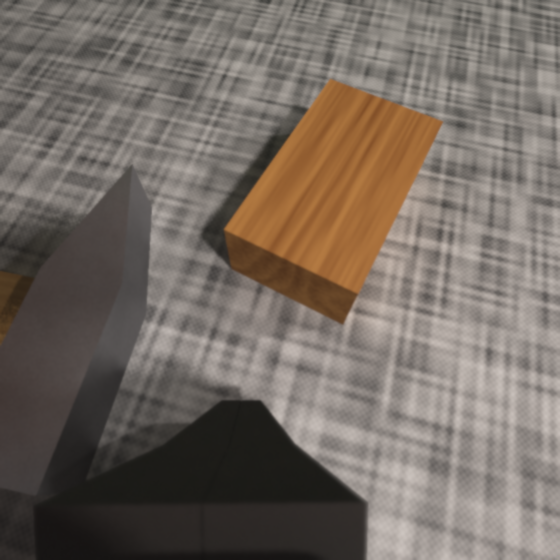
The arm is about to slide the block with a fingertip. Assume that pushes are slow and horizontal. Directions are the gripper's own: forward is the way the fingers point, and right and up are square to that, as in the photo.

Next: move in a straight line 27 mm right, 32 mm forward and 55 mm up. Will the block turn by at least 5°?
No.

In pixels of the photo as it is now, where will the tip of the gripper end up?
[313, 250]

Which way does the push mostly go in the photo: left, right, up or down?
up
